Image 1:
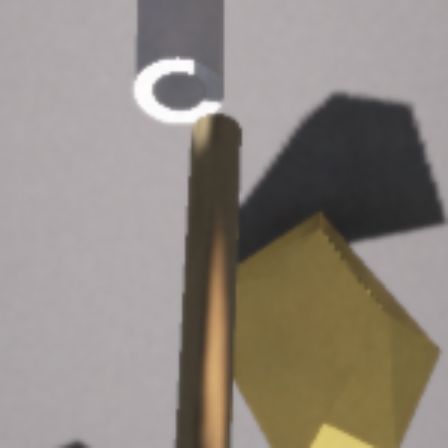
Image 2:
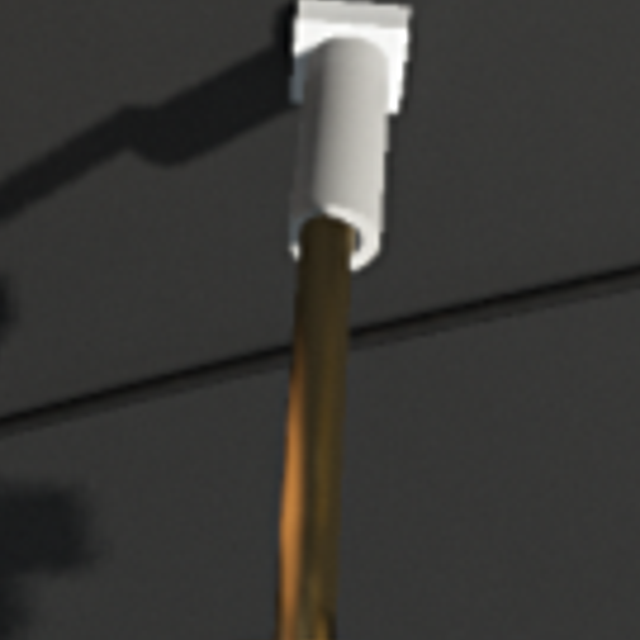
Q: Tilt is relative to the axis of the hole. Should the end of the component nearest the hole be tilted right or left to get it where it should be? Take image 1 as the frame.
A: left
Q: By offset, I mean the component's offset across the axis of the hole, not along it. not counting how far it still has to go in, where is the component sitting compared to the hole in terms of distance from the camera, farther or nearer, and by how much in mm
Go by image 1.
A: farther, 1.6 mm
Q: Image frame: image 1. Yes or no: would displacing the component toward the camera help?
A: Yes
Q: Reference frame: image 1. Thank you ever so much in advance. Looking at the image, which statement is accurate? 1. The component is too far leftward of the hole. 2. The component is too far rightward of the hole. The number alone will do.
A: 2
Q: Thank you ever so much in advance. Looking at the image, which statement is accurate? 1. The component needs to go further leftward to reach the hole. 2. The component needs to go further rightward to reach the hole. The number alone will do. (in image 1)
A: 1
